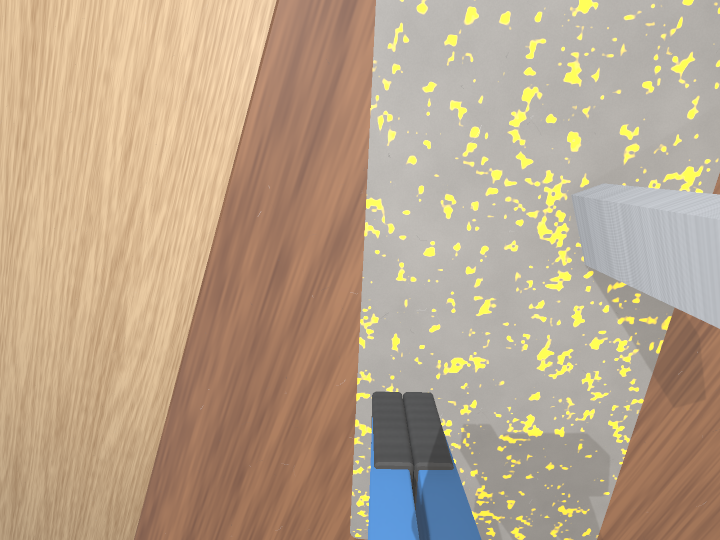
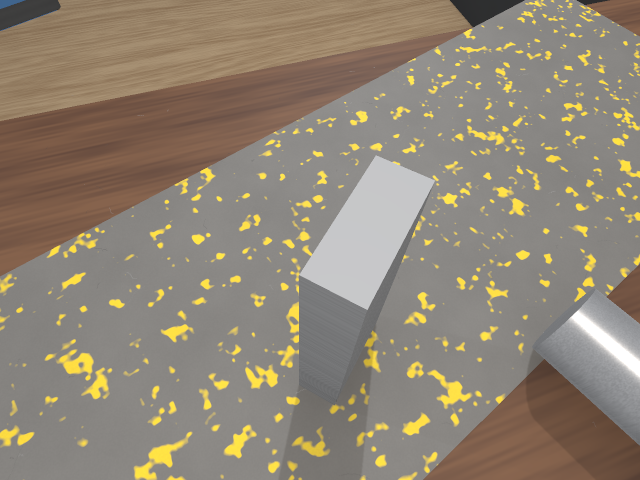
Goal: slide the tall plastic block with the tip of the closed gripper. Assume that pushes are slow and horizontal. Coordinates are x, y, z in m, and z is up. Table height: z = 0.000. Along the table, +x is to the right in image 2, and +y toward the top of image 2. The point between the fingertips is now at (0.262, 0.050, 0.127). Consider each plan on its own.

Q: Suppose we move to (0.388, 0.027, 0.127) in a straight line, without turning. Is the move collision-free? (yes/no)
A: yes

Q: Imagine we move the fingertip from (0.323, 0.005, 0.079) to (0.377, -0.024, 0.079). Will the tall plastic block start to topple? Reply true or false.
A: true
